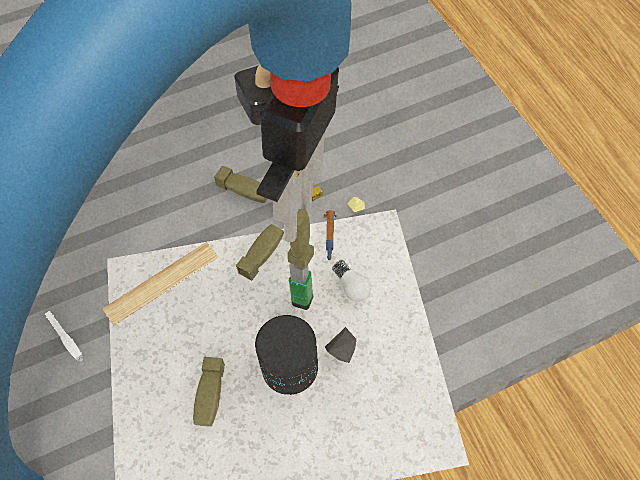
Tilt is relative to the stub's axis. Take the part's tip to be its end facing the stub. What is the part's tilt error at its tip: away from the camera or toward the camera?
The tip is off by 4° toward the camera.
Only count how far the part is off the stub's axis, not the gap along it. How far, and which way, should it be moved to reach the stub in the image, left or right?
2.8 mm left
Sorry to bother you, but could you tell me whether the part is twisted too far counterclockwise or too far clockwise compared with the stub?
Clockwise
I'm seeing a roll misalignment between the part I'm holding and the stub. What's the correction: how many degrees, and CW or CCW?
6° CCW
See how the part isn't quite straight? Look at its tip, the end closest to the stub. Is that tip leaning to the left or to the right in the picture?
Left
